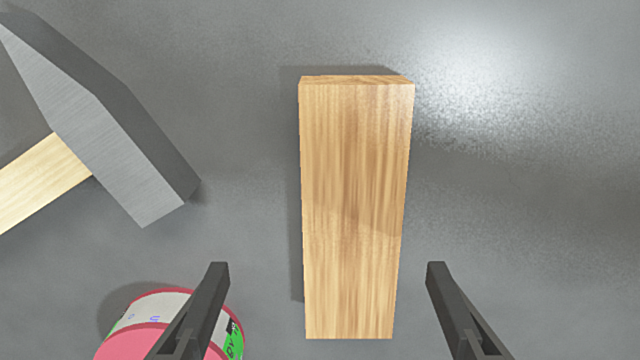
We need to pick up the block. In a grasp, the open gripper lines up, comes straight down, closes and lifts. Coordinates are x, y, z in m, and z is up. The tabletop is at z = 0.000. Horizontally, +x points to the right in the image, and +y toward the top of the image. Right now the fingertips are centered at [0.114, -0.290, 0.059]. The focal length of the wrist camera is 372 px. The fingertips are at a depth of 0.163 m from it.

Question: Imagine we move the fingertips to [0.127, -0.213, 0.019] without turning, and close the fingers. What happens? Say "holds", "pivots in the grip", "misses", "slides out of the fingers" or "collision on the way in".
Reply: holds

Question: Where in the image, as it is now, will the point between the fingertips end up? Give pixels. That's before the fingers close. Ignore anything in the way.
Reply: [358, 78]

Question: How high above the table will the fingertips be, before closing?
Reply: 0.019 m
